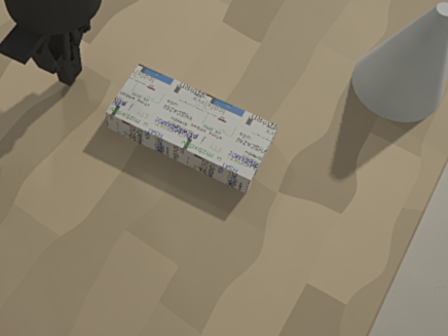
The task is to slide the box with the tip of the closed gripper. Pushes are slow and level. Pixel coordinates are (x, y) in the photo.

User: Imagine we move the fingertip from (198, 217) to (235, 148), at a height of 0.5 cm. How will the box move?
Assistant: It slides, and turns counterclockwise by about 30° (seen from above).
